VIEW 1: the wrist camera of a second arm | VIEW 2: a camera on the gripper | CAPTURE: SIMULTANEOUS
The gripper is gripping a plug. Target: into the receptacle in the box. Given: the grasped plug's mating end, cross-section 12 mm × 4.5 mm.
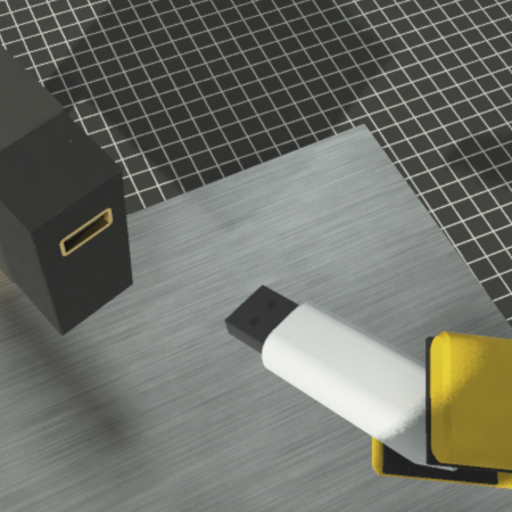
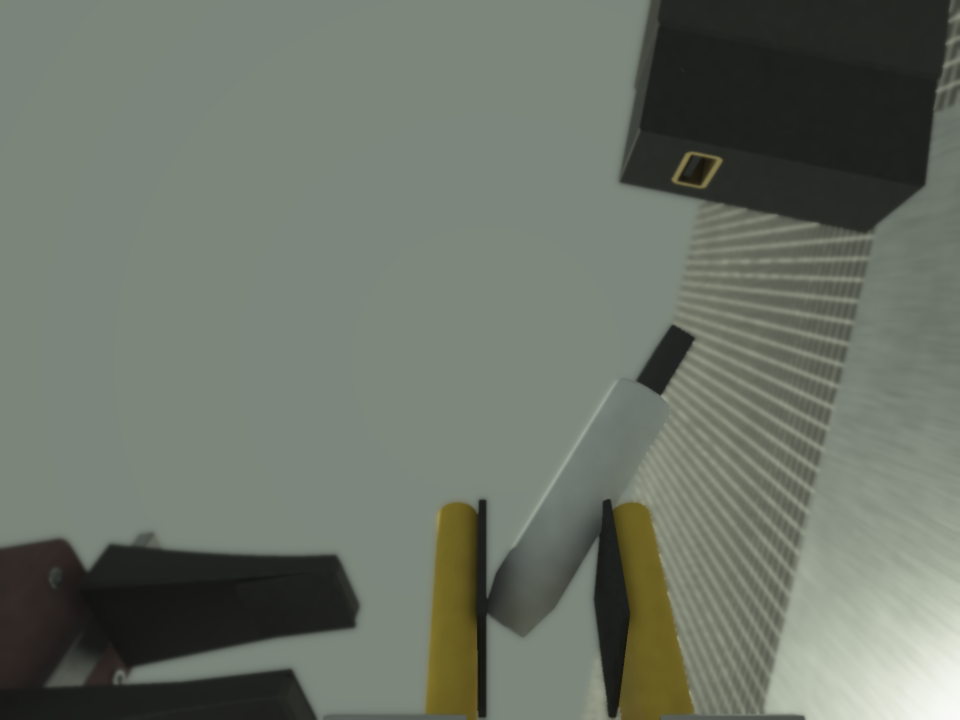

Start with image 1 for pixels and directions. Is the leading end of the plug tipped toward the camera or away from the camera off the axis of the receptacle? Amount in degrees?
away, 18°
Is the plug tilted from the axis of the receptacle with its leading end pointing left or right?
left
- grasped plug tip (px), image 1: (245, 308)
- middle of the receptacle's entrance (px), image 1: (86, 232)
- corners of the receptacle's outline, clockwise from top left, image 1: (62, 241), (107, 210), (109, 222), (65, 253)
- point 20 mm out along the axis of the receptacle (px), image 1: (144, 292)
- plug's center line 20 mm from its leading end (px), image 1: (318, 352)
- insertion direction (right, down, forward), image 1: [-0.65, -0.69, 0.31]
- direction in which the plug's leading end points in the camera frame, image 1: [-0.67, -0.44, 0.59]
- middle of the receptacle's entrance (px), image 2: (696, 170)
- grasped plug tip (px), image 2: (675, 341)
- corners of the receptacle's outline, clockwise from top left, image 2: (691, 153), (718, 159), (701, 186), (676, 181)
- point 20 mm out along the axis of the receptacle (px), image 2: (679, 270)
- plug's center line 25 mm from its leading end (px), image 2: (598, 467)
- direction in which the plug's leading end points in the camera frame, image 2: [0.54, -0.80, 0.26]
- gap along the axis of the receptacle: 37.0 mm
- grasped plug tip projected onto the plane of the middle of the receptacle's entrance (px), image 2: (710, 137)
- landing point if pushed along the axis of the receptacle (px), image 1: (133, 197)
